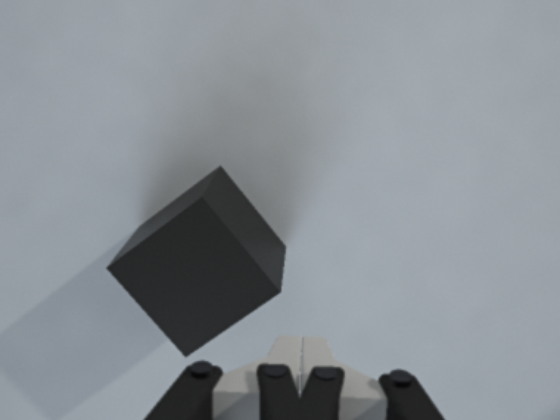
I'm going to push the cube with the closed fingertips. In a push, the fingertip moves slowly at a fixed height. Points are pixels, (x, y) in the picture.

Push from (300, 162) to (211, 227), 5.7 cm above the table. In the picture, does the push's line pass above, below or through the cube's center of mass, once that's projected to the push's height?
Above it

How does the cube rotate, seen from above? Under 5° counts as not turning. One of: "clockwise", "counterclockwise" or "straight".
counterclockwise
